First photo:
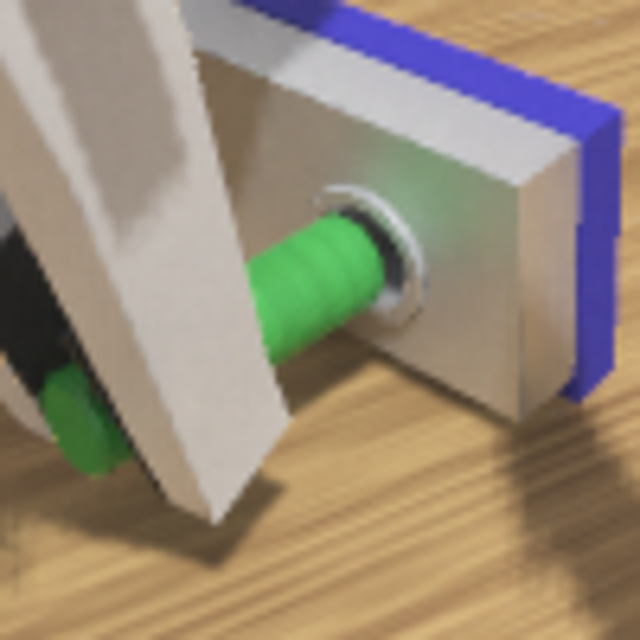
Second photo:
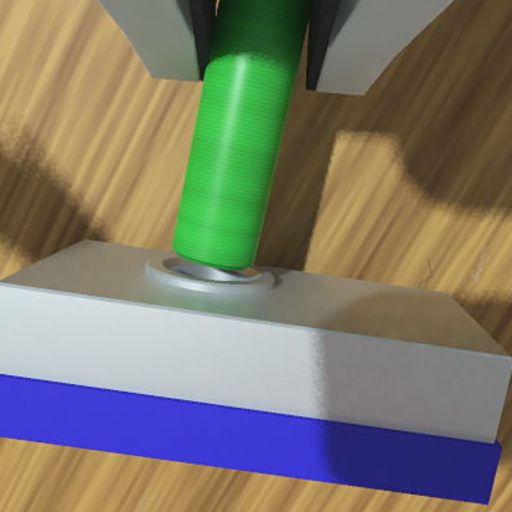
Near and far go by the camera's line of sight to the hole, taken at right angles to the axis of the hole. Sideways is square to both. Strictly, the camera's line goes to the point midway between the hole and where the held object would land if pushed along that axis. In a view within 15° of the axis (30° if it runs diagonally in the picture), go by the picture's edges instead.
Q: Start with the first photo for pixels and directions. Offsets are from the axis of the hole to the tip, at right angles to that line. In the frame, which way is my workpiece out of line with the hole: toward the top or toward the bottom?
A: top
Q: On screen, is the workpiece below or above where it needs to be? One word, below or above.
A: above
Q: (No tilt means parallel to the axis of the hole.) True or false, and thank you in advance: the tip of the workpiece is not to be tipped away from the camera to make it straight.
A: False
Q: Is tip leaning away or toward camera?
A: toward
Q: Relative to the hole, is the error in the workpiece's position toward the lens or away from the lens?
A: Toward the lens
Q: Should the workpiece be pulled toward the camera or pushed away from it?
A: pushed
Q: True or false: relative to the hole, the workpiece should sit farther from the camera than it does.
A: True
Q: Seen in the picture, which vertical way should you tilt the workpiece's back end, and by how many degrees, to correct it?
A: Down, 4°
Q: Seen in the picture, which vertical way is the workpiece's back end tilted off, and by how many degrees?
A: Up, 4°
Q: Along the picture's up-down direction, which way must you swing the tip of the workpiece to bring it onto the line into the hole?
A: Upward
